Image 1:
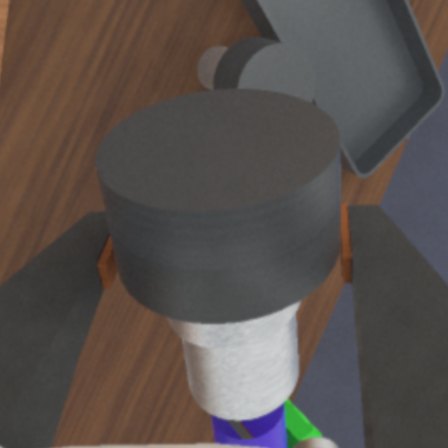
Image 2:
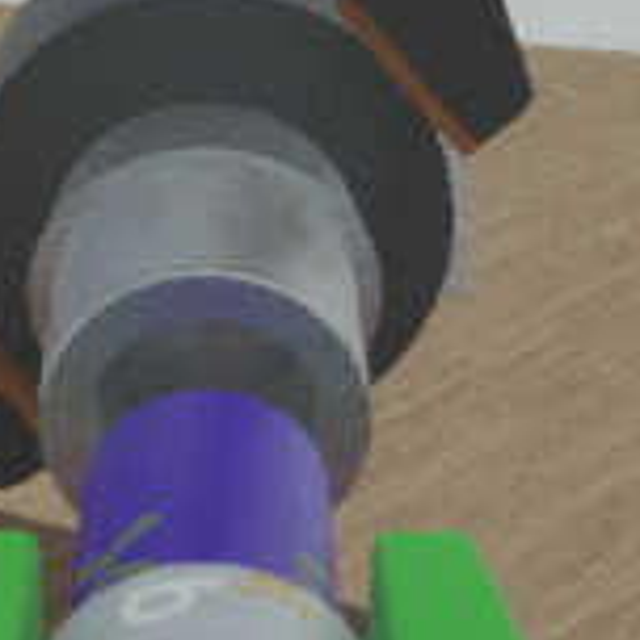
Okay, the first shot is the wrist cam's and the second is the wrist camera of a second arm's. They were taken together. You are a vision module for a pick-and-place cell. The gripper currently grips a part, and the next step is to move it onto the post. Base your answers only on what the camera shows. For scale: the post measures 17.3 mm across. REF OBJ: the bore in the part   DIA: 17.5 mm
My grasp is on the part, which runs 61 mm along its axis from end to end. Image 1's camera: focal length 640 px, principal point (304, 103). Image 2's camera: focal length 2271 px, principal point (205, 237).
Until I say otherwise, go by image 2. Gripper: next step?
It's lined up and straight, so slide it straight on.
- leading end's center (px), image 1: (244, 372)
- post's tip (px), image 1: (247, 406)
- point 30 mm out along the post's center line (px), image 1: (237, 311)
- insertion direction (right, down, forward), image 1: [0.03, 0.89, 0.45]
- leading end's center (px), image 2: (204, 424)
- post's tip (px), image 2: (205, 499)
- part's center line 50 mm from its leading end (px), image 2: (204, 176)
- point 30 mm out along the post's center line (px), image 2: (205, 317)
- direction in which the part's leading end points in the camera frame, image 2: [0.00, 0.40, -0.92]
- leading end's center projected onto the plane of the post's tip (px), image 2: (204, 500)
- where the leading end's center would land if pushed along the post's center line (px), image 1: (247, 406)
